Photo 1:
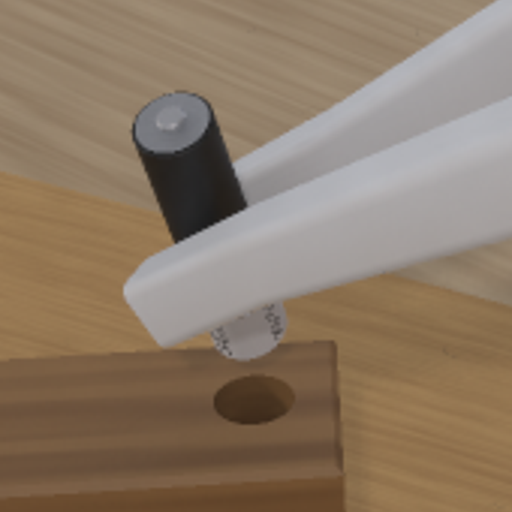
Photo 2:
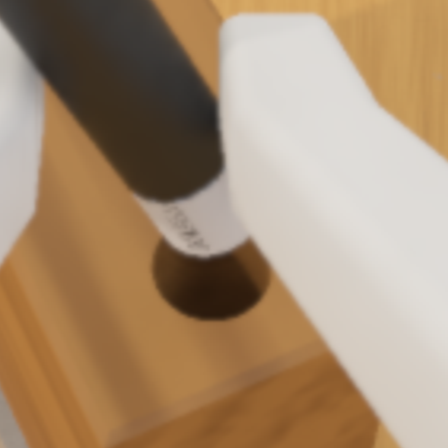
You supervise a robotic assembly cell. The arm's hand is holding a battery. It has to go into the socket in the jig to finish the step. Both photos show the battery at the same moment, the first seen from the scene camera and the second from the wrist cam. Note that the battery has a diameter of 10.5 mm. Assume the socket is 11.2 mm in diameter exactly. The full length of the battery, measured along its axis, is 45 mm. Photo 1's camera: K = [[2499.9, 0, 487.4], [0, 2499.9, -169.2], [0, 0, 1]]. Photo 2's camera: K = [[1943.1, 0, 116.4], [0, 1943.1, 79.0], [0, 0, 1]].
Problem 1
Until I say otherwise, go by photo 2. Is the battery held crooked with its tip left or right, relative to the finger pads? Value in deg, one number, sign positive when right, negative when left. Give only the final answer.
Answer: +22

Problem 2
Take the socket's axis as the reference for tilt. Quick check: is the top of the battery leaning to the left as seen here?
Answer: Yes.
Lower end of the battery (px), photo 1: [250, 328]
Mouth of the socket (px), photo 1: [254, 399]
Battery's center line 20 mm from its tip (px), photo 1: [216, 239]
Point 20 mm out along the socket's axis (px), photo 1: [247, 276]
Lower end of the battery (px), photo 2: [215, 204]
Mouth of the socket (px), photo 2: [211, 267]
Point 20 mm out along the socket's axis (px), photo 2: [217, 155]
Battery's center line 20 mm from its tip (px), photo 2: [129, 84]
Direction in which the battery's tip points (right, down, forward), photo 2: [0.38, 0.53, 0.76]
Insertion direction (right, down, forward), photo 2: [0.01, 0.55, 0.83]
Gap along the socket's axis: 12 mm
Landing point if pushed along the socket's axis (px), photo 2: [212, 267]
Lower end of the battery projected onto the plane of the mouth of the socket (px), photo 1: [253, 399]

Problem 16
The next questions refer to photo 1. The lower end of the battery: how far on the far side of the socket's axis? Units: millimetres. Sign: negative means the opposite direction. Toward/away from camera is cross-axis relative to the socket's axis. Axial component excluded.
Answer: 0
